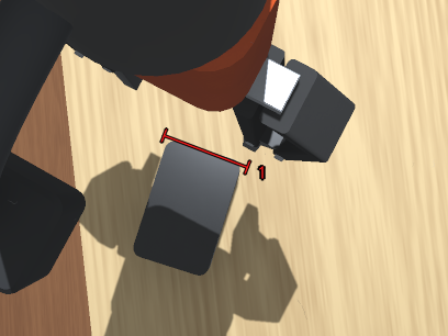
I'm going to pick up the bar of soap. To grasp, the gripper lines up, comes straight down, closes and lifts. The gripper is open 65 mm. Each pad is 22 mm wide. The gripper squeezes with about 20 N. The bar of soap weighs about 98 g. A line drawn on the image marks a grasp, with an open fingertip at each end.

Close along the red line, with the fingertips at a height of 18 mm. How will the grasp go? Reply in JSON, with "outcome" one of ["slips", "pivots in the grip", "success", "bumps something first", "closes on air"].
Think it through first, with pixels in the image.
Open fingertips: (164, 135) and (247, 167)
Way in: clear.
The fingers overlap it by 8 mm from their tips.
Width at the pads: 55 mm
Once gripped, the pads press on it head-on.
Weight: about 98 g
Center of mass: (188, 208), 39 mm horizontally from the middle of where it's gripped
The pads can hold that.
Answer: {"outcome": "success"}
